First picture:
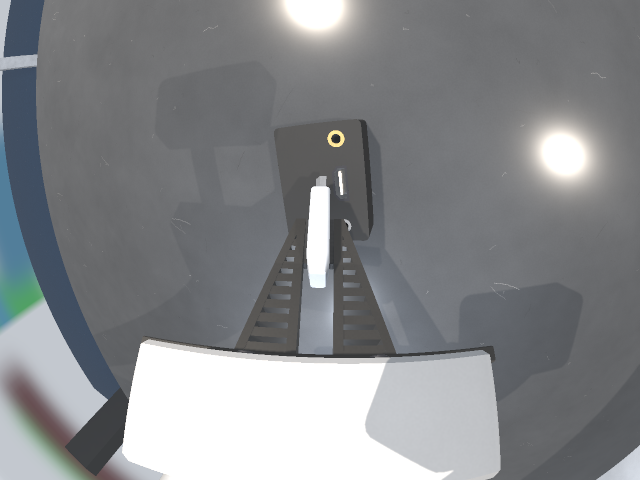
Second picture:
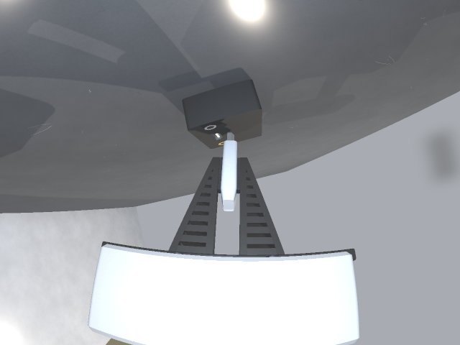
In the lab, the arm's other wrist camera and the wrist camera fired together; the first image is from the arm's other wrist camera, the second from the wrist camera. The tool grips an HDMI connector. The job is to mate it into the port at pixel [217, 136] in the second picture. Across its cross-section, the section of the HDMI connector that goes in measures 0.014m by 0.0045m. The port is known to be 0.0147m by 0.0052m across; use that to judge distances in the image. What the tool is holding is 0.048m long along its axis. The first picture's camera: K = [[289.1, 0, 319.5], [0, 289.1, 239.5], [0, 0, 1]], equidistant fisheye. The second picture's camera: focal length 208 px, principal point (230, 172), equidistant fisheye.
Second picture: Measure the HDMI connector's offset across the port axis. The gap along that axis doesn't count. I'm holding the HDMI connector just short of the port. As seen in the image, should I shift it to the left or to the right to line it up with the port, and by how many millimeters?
To the left, 8 mm
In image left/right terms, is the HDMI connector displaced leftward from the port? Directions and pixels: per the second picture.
No
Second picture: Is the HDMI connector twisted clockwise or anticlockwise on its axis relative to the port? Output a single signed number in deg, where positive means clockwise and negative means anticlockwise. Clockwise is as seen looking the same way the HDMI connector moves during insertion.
+11
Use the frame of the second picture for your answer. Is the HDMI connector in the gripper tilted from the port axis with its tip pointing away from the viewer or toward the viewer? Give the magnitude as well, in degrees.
away, 31°
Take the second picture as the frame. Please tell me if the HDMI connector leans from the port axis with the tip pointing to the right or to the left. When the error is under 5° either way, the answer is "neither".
right
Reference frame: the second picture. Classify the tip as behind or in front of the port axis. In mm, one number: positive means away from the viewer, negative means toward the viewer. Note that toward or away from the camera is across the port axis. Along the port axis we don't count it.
-1
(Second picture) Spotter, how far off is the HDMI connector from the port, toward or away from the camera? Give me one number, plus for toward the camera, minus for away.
+1 mm
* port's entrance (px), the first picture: (340, 183)
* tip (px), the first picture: (321, 186)
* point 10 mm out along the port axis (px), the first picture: (335, 188)
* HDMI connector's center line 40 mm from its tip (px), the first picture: (318, 261)
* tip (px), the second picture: (230, 140)
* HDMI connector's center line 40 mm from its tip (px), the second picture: (228, 193)
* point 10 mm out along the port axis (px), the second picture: (221, 150)
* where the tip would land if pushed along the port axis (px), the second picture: (229, 133)
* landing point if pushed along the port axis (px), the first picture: (324, 184)
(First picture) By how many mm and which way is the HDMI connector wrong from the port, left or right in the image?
8 mm left
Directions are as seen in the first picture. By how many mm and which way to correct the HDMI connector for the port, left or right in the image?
8 mm right
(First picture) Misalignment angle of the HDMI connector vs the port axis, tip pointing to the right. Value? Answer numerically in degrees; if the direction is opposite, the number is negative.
-13
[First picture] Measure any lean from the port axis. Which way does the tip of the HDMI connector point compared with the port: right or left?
Left
